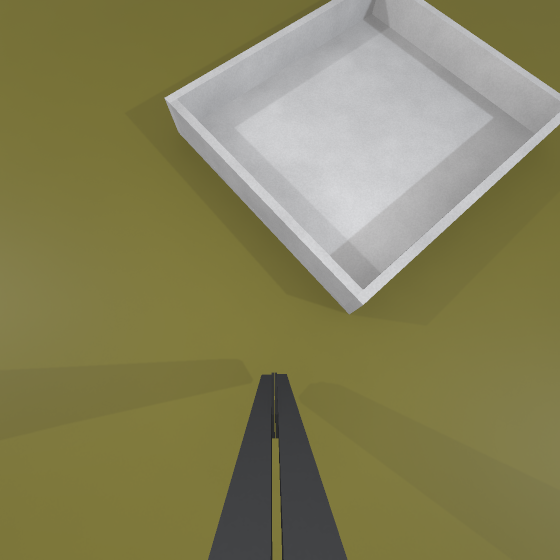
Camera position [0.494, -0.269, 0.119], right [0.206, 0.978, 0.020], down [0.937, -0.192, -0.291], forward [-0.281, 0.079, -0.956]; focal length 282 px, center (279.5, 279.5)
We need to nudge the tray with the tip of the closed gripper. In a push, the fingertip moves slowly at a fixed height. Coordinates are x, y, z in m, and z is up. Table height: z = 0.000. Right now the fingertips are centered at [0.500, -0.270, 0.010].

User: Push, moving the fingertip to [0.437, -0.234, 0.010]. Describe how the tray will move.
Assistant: It slides along with almost no turn.
